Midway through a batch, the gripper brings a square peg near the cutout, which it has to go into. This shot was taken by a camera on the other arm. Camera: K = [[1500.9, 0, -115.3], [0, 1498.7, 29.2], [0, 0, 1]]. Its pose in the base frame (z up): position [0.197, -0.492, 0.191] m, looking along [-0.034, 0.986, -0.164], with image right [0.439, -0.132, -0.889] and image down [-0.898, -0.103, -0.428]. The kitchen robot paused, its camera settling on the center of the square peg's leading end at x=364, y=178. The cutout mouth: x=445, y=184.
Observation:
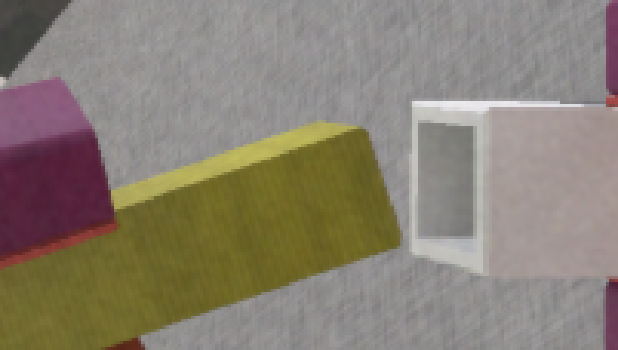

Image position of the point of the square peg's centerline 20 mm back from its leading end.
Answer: x=139, y=255
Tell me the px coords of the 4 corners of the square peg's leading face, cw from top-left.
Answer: x=330, y=126, x=368, y=131, x=402, y=235, x=362, y=222
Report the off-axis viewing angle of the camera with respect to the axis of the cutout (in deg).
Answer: 64
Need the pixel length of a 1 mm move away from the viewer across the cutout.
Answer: 5.4
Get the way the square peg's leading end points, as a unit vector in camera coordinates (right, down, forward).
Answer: [0.95, -0.31, 0.05]
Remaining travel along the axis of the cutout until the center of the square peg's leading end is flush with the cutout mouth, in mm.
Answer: 9.4 mm
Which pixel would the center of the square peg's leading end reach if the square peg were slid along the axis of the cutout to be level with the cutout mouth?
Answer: x=472, y=179
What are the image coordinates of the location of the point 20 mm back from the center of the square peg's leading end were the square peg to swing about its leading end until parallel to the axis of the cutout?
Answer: x=130, y=178
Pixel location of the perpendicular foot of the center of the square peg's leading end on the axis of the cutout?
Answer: x=341, y=184
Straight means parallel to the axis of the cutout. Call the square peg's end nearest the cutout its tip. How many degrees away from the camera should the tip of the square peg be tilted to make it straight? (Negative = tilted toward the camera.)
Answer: 4°
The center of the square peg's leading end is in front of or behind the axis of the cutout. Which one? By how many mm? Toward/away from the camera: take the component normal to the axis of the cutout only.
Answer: 4.9 mm in front
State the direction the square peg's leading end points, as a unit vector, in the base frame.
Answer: [0.70, -0.04, -0.72]
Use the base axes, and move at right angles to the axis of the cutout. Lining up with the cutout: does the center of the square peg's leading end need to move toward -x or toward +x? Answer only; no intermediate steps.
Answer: -x
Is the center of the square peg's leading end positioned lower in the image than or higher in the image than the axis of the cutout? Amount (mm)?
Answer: 0.5 mm higher
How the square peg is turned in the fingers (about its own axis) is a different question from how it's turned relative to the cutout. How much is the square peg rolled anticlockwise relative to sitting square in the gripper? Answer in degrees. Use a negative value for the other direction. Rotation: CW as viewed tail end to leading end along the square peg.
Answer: 28
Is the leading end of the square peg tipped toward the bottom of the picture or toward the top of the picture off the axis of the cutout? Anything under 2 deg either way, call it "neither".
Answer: Up
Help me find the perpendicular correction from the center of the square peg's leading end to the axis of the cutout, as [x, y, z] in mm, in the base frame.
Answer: [-1.3, 4.7, -0.8]
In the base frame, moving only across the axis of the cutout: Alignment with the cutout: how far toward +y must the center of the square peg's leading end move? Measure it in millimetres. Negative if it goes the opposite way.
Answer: 4.7
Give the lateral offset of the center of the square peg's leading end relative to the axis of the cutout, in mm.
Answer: 4.9
